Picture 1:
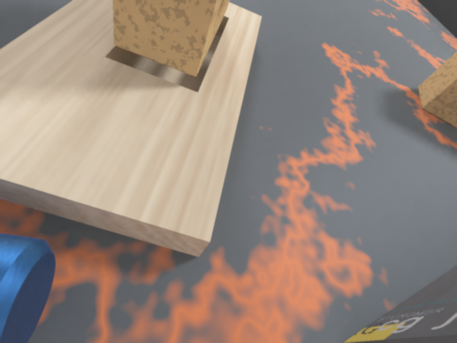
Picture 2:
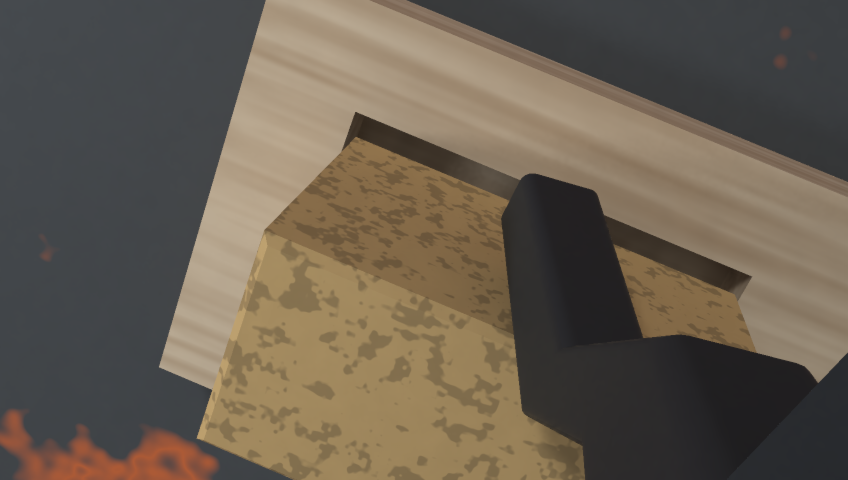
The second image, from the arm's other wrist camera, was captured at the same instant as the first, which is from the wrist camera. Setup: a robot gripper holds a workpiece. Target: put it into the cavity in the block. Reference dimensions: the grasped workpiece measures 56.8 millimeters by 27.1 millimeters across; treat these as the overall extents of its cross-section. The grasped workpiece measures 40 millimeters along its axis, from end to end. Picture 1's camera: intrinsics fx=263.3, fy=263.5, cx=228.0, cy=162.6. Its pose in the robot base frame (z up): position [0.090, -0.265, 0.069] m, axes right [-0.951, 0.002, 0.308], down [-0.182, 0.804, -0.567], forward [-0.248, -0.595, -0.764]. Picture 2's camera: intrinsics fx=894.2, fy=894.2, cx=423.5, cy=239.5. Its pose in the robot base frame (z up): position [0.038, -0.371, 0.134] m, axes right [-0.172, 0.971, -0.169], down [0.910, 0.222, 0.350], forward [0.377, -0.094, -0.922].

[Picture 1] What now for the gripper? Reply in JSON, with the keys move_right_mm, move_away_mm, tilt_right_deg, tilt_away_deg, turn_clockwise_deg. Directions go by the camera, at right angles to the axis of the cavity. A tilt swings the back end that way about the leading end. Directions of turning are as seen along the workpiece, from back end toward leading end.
{"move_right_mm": 0.0, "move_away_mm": -0.2, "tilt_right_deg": 0, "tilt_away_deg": 0, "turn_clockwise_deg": 0}
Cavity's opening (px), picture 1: (179, 33)
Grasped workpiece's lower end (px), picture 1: (180, 25)
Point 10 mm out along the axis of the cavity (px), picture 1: (184, 8)
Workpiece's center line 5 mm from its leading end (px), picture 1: (183, 13)
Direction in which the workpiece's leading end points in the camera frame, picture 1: [-0.31, 0.57, 0.76]
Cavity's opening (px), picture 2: (510, 285)
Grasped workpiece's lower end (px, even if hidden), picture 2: (507, 293)
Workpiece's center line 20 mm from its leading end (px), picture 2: (494, 358)
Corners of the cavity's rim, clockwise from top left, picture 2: (355, 111), (752, 276), (653, 445), (291, 293)
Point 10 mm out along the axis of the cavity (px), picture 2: (504, 313)
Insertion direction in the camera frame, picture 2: [0.17, -0.35, 0.92]
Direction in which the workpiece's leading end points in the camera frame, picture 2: [0.17, -0.35, 0.92]
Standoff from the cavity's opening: 3.1 mm
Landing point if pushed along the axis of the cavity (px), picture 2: (509, 285)
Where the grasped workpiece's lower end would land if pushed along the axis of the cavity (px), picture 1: (179, 33)
